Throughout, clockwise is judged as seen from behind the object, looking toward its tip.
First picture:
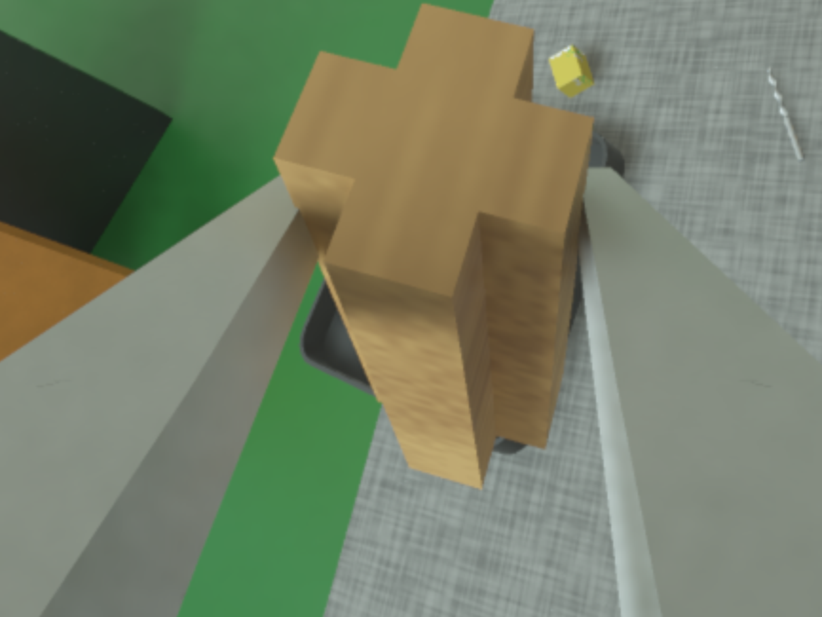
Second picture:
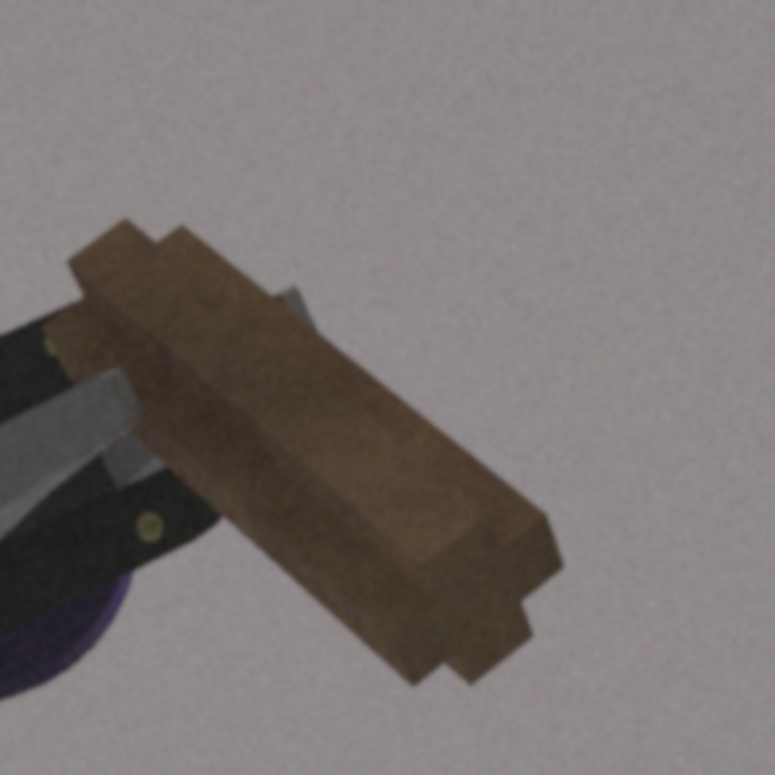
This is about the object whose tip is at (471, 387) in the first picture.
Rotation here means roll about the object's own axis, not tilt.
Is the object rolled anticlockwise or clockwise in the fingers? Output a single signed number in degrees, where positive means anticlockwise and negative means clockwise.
-15.1
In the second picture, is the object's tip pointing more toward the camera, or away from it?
toward
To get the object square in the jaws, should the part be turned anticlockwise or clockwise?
anticlockwise
